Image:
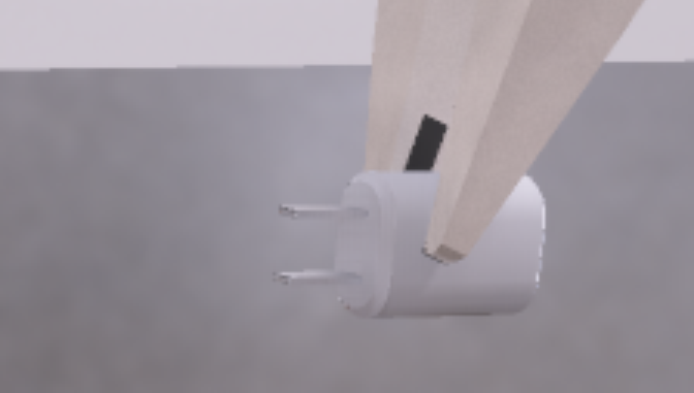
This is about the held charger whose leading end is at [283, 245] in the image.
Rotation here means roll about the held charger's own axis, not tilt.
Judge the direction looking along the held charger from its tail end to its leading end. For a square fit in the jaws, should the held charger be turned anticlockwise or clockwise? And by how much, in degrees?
Clockwise, 13.0 deg

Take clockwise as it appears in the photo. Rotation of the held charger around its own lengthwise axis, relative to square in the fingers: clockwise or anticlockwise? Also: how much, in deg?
Clockwise, 13.0 deg

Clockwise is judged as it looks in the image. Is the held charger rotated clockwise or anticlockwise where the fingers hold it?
Clockwise
